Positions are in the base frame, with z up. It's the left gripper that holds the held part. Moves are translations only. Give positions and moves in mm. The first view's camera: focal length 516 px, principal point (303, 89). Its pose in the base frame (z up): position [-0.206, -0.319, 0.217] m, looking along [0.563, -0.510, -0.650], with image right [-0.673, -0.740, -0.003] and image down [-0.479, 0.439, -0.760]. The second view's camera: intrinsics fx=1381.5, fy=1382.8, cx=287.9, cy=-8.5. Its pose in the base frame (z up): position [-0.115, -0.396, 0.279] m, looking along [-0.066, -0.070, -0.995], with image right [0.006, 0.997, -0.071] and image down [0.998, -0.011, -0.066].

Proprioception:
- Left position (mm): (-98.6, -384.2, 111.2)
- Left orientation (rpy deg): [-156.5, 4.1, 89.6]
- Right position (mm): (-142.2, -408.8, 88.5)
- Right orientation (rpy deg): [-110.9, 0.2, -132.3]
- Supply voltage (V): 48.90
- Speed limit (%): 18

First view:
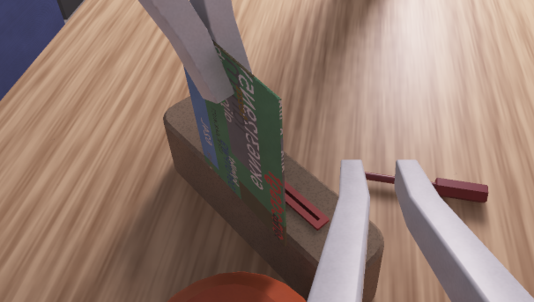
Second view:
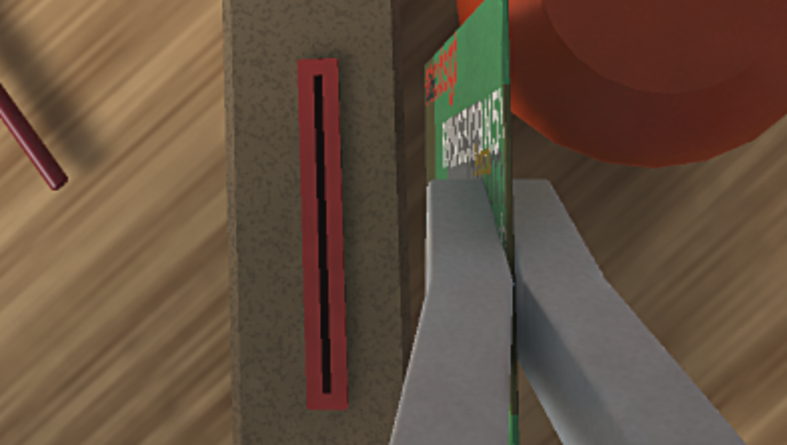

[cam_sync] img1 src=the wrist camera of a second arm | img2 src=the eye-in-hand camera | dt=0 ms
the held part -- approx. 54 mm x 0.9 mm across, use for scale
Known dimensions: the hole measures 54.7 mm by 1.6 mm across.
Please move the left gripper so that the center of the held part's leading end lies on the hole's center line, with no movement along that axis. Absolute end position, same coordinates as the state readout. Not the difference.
(-96.9, -402.5, 111.2)
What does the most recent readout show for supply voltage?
48.90 V
